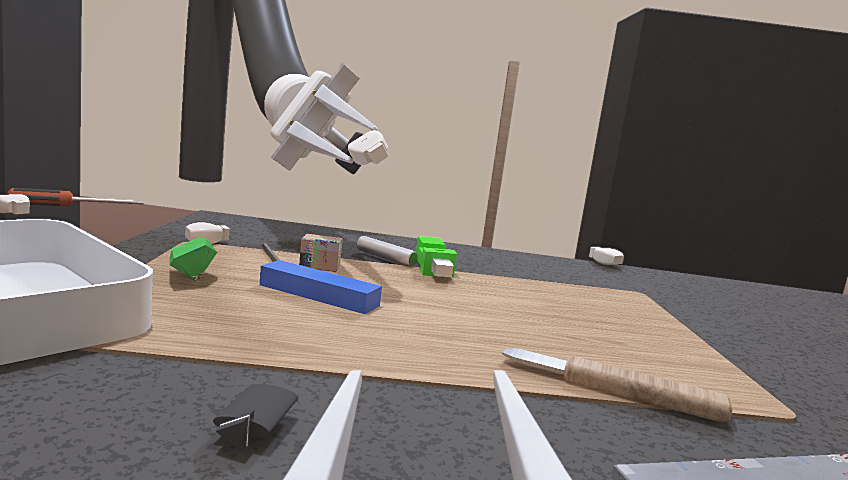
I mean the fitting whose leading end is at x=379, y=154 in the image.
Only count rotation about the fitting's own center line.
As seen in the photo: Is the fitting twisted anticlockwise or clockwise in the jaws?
Clockwise
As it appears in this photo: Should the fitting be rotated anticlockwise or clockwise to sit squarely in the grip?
Anticlockwise
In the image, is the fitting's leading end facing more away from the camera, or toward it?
Toward
